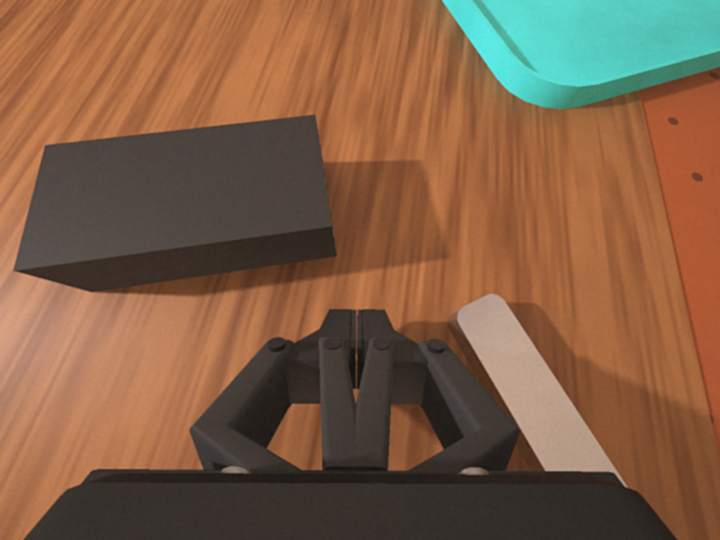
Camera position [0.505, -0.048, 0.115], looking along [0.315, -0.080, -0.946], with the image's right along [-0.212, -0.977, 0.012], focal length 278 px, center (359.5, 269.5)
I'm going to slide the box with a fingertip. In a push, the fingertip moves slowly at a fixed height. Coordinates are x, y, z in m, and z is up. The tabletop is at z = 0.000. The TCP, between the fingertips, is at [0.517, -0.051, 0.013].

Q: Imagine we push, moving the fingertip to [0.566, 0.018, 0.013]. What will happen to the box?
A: It slides, and turns clockwise by about 15° (seen from above).

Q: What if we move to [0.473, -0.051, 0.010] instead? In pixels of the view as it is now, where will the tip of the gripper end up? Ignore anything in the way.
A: [386, 468]
